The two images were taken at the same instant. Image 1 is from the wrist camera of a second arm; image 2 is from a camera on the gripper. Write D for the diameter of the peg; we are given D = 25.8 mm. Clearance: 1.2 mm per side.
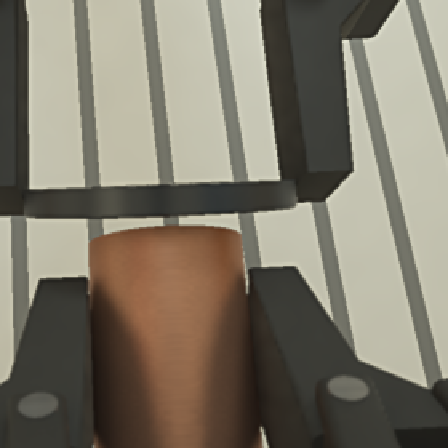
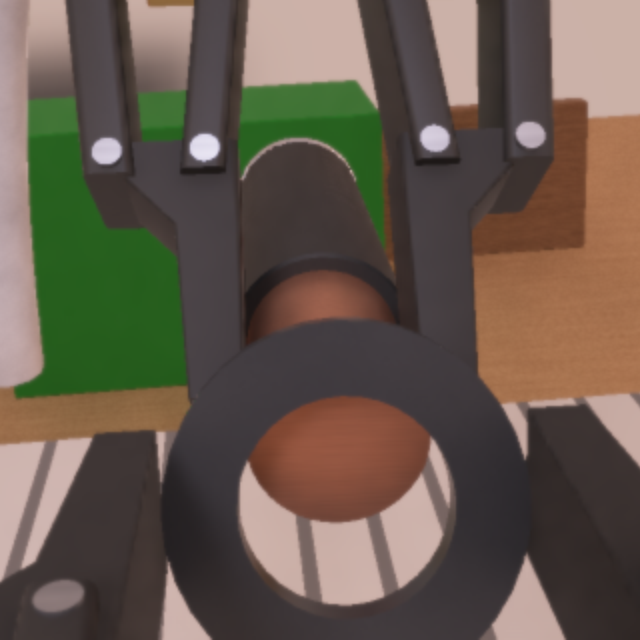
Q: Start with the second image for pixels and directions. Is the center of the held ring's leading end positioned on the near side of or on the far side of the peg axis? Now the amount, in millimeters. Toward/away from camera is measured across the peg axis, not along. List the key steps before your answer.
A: The second image: leading end at (344, 496), peg at (338, 438)
The first image: leading end at (159, 211), peg at (164, 241)
Let g be the gap along the axis, d the offset away from the second image's camera, and s the offset to the right in the second image
s ≈ -0.5 mm
In the second image it looks 7.5 mm out along the axis: 0.47 g + 0.88 d = 7.5
In the first image it looks 5.3 mm out along the axis: 0.98 g - 0.19 d + 0.03 s = 5.3
Solving: g = 6.4 mm, d = 5.1 mm
=> 5.1 mm to the far side

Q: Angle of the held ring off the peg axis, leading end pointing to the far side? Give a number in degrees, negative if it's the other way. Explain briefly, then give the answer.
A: If it were straight, the held ring would be seen about 31° from end-on
It's seen about 16° from end-on
Its rear end leans 31 - 16 = 15° to the near side, so its leading end points to the far side
=> 15

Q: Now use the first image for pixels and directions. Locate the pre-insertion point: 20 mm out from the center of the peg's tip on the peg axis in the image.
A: (156, 129)

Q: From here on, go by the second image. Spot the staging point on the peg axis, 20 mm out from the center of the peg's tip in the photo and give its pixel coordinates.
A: (351, 519)

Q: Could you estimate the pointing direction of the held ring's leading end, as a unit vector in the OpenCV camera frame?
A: [-0.02, 0.05, 1.00]

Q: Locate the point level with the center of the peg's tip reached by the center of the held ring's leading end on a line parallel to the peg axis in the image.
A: (340, 472)

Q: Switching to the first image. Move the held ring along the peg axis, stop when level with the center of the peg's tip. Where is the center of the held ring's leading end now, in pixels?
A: (162, 247)

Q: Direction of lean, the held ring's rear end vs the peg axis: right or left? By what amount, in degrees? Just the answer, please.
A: 1 degree right
